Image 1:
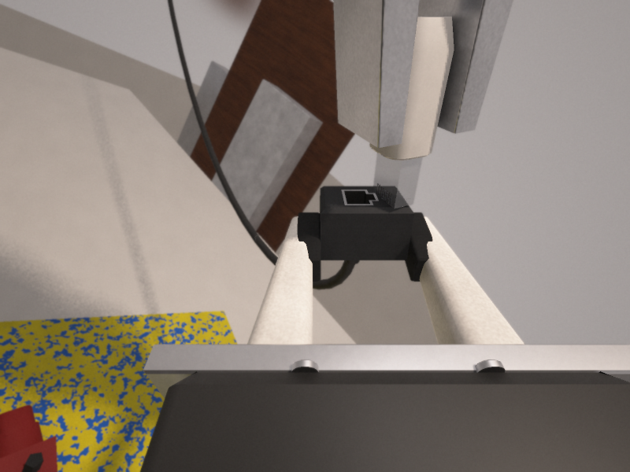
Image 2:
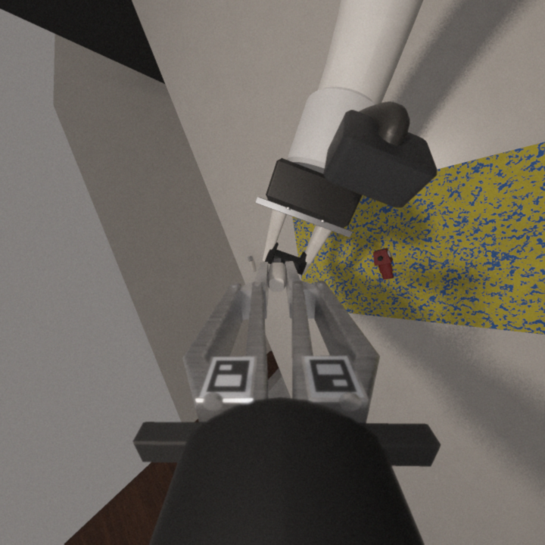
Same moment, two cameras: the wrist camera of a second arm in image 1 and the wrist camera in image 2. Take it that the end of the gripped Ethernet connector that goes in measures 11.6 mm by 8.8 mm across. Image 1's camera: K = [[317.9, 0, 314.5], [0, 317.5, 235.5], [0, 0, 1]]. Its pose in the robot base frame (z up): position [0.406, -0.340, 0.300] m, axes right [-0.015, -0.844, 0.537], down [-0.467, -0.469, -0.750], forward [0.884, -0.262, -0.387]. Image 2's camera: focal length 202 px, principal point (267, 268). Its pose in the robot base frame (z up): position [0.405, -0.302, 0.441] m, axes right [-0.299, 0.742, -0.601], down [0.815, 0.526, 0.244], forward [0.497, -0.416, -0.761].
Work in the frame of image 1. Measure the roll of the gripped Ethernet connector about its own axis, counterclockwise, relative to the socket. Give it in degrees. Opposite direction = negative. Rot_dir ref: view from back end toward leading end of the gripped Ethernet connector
23.2
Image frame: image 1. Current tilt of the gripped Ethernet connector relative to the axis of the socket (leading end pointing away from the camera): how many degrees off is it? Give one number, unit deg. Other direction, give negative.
6.9
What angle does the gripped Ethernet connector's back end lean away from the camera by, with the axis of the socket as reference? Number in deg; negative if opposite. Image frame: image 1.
-6.9
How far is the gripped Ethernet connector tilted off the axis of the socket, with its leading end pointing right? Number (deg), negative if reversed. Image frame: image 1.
-1.4
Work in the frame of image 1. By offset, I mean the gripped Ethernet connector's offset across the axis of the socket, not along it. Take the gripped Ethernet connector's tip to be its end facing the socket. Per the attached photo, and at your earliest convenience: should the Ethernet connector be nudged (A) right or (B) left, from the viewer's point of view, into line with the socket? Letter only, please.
B
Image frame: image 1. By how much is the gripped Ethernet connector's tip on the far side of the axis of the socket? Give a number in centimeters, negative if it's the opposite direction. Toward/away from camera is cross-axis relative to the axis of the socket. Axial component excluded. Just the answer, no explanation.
-0.12
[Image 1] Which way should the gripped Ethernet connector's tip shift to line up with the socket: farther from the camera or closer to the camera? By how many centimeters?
0.12 cm farther
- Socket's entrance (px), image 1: (356, 197)
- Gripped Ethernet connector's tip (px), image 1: (392, 198)
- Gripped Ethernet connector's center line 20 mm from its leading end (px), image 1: (402, 131)
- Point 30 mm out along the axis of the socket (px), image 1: (363, 92)
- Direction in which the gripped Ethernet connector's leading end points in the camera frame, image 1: [0.00, 0.82, 0.57]
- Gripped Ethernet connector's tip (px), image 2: (277, 263)
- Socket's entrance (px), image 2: (286, 269)
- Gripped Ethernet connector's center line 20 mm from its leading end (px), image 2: (277, 272)
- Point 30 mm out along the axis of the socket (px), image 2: (285, 286)
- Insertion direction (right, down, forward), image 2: [0.11, -0.49, 0.87]
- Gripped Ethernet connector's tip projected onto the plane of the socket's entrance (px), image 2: (278, 263)
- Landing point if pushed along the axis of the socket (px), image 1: (391, 201)
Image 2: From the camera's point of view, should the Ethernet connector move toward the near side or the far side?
Toward the far side.
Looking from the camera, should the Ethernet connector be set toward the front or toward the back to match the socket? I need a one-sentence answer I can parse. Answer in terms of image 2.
It should be set toward the back.
